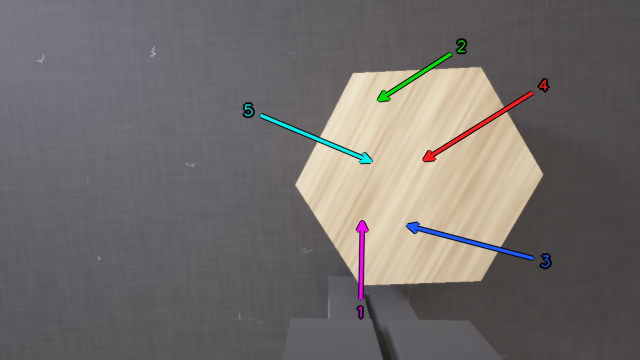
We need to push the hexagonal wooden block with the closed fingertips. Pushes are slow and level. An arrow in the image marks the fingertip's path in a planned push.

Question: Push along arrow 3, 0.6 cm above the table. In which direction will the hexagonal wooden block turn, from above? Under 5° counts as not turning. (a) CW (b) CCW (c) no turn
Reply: a

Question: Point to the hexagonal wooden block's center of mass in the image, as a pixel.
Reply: [404, 176]
